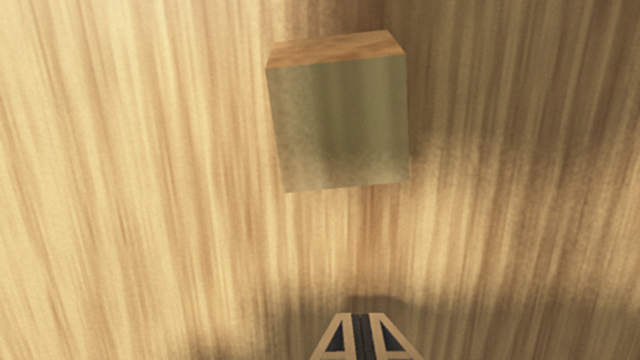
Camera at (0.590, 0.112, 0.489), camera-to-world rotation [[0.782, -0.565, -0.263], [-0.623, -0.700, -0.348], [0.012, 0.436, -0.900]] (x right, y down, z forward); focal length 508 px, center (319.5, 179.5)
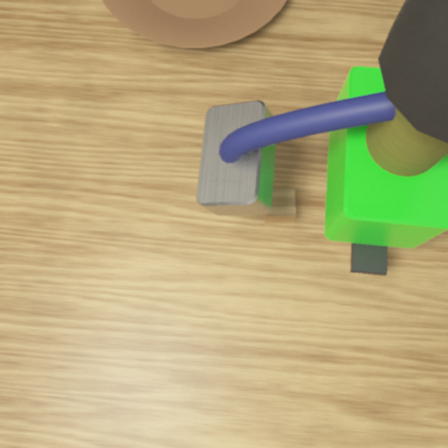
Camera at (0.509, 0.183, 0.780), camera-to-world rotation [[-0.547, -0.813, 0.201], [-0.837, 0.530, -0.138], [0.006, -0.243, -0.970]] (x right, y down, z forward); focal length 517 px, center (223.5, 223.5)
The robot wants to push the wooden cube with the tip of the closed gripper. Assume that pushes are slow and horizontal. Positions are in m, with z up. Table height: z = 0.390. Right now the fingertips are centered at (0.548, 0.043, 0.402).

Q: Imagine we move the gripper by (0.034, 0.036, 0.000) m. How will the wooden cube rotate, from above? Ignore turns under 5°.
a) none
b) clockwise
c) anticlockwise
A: c
